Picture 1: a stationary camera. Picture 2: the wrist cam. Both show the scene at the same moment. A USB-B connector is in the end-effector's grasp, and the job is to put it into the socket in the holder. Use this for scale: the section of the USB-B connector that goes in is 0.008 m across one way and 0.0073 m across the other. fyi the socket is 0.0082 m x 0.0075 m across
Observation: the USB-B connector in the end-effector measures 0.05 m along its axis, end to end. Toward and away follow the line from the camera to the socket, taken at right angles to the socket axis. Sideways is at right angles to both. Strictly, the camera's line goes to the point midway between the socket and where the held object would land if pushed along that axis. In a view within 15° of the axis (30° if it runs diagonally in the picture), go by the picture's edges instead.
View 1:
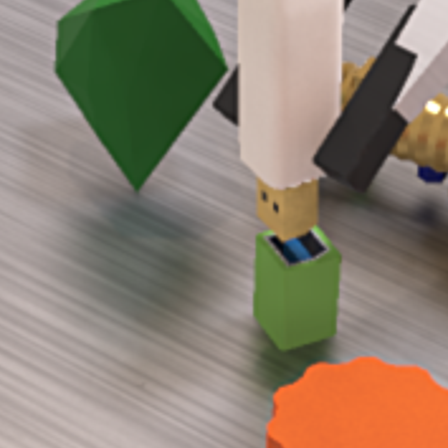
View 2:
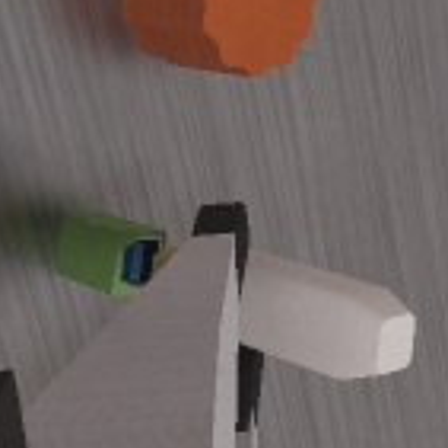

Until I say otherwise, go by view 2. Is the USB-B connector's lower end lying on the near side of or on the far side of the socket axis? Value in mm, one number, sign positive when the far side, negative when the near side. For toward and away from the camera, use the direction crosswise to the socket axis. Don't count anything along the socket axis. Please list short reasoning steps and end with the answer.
View 2: tip at (166, 269), socket at (140, 262)
View 1: tip at (289, 223), socket at (298, 245)
Let g be the gap along the axis, d the offset away from view 2's camera, and s the offset downward in view 2
s ≈ -0.4 mm
In view 2 it looks 4.7 mm out along the axis: 0.66 g + 0.75 d = 4.7
In view 1 it looks 3.5 mm out along the axis: 0.81 g - 0.14 d + 0.58 s = 3.5
Solving: g = 4.9 mm, d = 1.9 mm
=> 1.9

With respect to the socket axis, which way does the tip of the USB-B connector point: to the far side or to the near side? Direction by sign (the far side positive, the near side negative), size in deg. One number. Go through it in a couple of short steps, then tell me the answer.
Tip at (166, 269)
30 mm back along its center line: (296, 311)
If it were straight, that would be at (290, 310)
The difference has a component of 5.1 px to the far side
At about 4.2 px/mm, that's 5.1 / 4.2 = 1.2 mm
Its back end leans asin(1.2 / 30) = 2° that way, so its tip points to the near side
=> -2

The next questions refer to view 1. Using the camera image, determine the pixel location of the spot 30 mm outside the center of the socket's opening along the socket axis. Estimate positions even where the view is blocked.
(306, 91)

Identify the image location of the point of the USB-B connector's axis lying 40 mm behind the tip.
(290, 10)

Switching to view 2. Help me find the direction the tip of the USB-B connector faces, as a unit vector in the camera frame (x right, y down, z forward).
[-0.77, -0.13, 0.63]

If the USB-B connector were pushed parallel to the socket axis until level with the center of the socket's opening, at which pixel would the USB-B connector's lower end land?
(148, 263)

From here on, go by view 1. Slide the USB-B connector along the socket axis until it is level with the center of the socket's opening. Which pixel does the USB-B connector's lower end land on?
(288, 248)

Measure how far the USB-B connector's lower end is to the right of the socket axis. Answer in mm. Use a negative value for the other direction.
-1.7

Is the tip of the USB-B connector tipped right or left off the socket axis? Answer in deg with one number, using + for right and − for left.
2

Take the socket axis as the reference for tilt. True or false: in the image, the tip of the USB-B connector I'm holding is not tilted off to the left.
True
